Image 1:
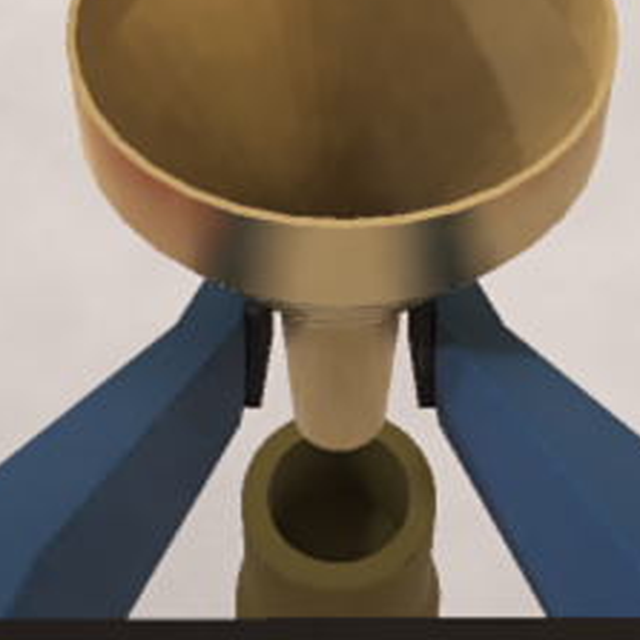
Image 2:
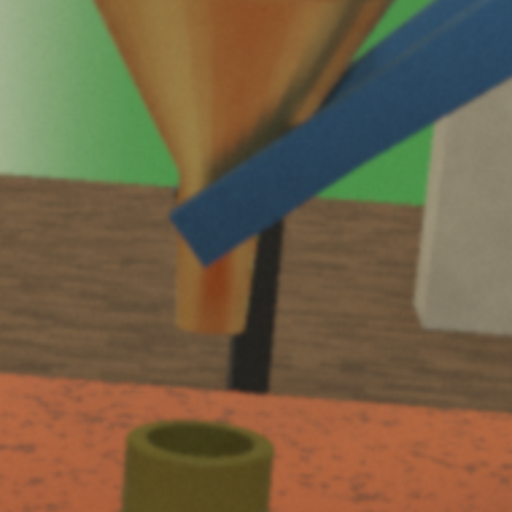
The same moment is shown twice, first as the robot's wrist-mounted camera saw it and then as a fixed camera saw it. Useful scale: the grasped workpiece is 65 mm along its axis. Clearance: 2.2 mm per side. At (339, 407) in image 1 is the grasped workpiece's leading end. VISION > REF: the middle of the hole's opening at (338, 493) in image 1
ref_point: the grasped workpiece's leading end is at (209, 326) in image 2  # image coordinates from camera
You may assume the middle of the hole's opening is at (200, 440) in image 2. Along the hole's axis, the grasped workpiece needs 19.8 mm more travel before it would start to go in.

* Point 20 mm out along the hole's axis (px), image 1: (339, 406)
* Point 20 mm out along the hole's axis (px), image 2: (209, 325)
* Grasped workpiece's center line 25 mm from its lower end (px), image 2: (222, 175)
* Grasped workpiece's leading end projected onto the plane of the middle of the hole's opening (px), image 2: (200, 440)
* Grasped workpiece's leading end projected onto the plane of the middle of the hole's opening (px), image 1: (338, 493)
